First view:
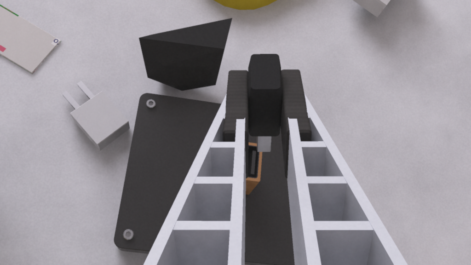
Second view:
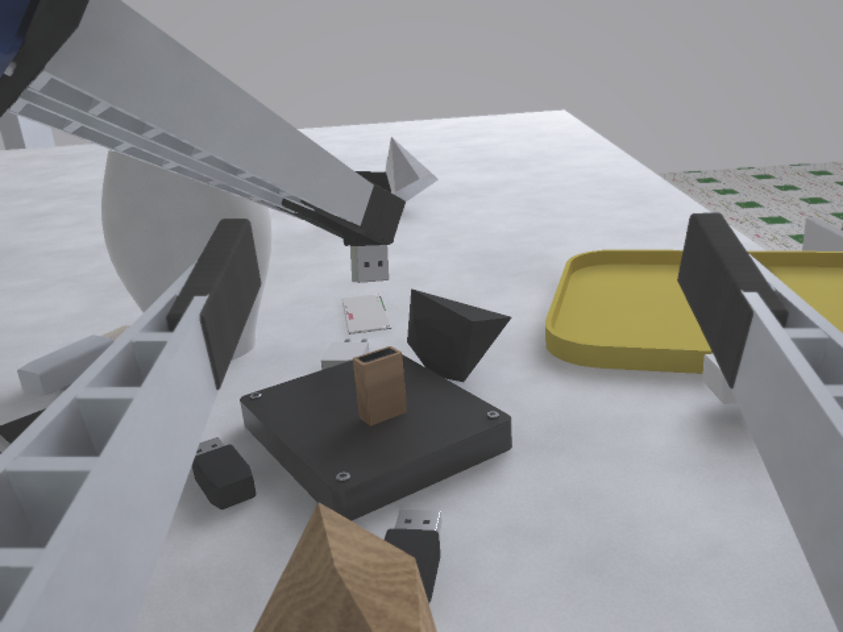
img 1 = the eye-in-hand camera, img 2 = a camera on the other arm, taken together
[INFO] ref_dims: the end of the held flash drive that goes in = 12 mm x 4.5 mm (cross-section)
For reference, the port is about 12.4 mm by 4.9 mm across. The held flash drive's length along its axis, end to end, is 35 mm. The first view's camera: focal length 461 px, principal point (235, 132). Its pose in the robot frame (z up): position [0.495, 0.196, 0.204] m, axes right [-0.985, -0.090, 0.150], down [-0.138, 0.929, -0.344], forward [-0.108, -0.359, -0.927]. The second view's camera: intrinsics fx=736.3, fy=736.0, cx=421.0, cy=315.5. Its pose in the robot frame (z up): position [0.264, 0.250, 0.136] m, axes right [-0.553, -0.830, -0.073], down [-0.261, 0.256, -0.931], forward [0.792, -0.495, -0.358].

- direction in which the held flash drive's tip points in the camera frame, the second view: [0.04, 0.99, 0.10]
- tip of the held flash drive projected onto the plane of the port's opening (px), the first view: (249, 159)
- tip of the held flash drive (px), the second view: (370, 281)
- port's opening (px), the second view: (377, 355)
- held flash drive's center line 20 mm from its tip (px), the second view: (367, 220)
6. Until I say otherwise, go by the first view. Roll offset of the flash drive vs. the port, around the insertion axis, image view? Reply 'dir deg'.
ccw 4
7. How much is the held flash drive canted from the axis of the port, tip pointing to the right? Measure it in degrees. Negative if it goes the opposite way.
11
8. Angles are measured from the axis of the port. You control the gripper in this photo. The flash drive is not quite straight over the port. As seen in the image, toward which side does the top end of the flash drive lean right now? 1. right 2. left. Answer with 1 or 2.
2
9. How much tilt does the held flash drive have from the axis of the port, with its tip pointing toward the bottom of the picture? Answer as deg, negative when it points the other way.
11
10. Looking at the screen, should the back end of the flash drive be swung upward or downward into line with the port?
downward
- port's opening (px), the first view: (251, 161)
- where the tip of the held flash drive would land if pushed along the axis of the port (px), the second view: (378, 353)
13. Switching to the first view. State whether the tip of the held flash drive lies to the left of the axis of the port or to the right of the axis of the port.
left
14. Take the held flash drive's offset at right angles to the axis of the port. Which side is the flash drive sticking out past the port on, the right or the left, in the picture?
left
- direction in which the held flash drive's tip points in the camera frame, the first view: [0.04, 0.51, 0.86]
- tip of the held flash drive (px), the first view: (263, 136)
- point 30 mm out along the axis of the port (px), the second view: (368, 271)
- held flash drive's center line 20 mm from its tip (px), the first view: (264, 103)
